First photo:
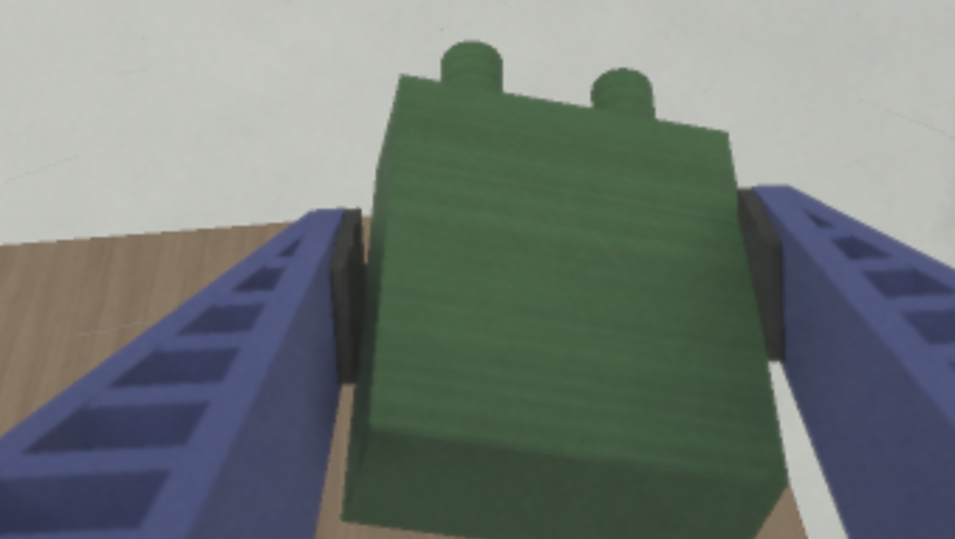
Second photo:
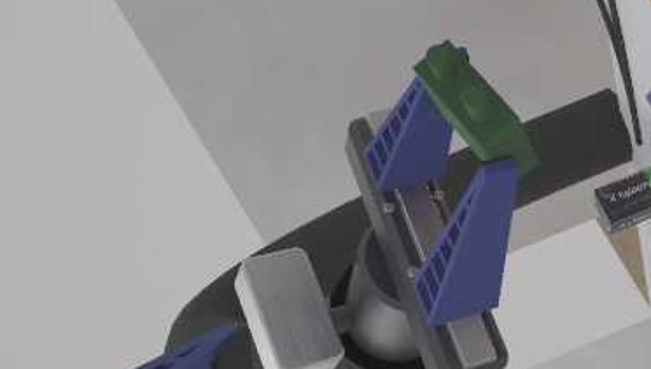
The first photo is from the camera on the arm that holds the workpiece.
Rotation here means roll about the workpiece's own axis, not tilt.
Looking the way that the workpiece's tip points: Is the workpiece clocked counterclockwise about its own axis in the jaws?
no
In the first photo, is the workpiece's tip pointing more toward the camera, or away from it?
away
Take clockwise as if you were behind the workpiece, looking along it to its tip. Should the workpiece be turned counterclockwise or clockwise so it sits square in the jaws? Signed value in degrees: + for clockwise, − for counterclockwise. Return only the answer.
-16
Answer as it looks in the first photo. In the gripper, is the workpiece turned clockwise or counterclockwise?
clockwise
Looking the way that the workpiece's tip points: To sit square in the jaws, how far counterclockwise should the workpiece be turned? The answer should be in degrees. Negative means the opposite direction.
16
